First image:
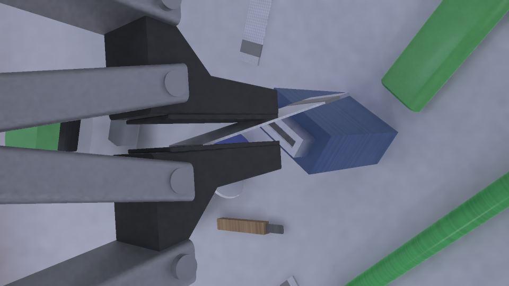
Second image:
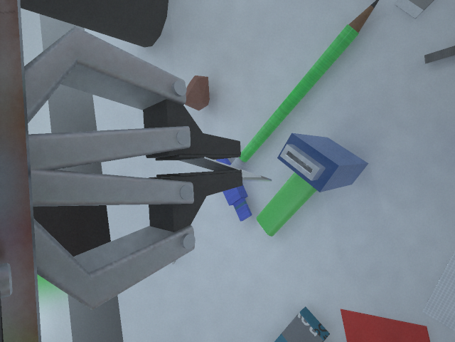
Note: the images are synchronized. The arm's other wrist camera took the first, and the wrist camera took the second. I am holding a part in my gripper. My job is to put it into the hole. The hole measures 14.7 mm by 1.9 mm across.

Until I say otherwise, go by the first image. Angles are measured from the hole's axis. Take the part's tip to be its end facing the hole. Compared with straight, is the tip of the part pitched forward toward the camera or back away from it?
The tip is pitched forward toward the camera.
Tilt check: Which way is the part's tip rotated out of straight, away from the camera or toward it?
The tip is rotated 4° toward the camera.
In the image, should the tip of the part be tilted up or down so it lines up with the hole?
down
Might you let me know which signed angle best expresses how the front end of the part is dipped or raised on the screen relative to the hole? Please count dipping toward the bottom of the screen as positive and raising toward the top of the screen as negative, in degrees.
-14°
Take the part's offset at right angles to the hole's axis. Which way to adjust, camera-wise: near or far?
Far.
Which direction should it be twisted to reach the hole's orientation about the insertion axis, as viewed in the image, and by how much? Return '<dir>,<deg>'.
clockwise,38
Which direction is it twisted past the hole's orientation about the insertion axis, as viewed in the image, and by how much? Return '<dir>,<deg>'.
counterclockwise,38
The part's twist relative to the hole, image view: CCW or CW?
CCW
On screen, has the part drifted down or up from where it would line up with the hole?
Up
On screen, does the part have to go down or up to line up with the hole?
Down
